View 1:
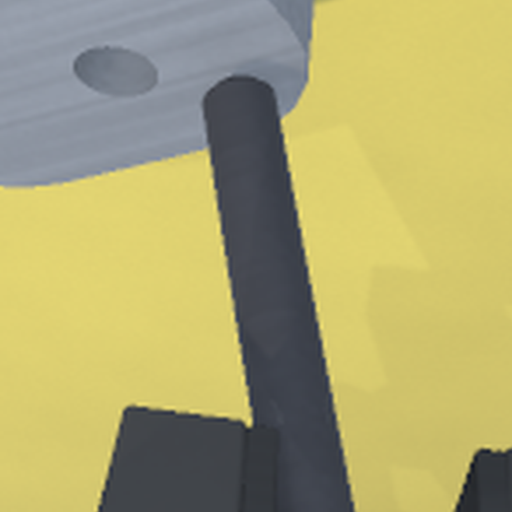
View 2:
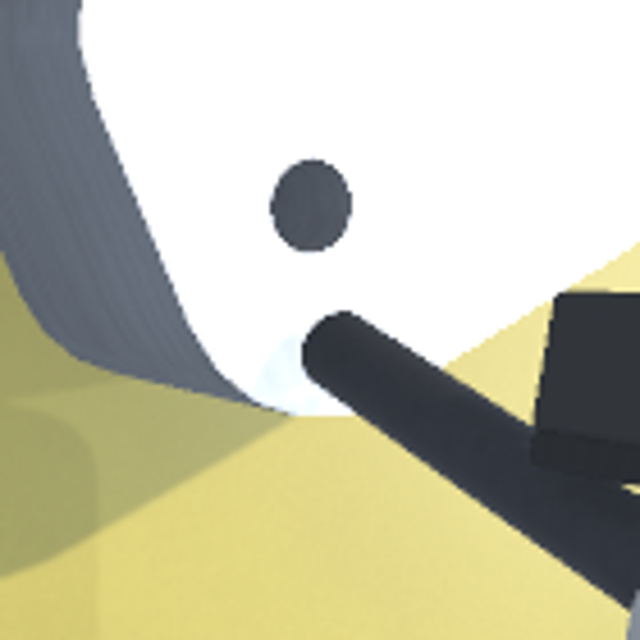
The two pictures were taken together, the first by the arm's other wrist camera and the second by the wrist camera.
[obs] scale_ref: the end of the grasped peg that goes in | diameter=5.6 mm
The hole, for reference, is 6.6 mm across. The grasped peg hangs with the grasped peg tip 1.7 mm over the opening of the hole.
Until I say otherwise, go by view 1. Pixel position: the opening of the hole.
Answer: (116, 72)

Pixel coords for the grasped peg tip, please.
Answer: (237, 88)

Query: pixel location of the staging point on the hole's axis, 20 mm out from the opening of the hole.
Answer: (78, 299)

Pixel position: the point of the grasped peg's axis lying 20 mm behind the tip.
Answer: (277, 325)

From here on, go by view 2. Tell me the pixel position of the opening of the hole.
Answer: (311, 206)

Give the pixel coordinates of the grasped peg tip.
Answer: (330, 345)

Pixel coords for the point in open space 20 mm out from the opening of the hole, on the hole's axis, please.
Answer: (472, 215)

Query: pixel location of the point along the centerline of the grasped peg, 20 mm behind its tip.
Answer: (475, 444)

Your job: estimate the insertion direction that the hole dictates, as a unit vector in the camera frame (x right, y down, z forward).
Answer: [-0.38, 0.07, 0.92]

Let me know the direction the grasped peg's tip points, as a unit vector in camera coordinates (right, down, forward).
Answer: [-0.33, -0.16, 0.93]

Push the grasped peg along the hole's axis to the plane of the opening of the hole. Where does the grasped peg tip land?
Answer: (318, 343)

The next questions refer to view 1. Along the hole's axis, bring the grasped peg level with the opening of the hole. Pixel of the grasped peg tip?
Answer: (239, 70)

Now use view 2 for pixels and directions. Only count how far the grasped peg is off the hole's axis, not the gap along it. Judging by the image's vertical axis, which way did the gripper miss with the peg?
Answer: Down

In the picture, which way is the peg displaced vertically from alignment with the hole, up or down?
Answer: Down

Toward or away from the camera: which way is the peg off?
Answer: Away from the camera

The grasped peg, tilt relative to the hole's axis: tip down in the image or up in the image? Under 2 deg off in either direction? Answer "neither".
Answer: Up

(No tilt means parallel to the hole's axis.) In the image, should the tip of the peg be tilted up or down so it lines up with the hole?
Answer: down

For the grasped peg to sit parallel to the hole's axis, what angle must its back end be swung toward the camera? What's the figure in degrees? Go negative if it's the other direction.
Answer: -1
